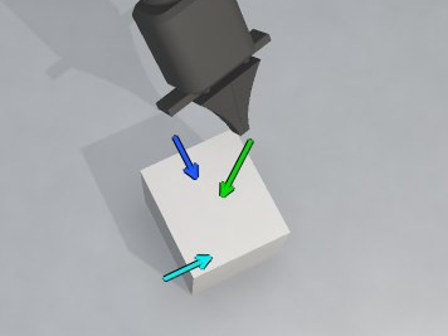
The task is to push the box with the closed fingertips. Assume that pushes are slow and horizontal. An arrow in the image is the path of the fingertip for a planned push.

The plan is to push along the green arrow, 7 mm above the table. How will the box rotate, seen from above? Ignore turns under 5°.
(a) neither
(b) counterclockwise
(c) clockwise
b
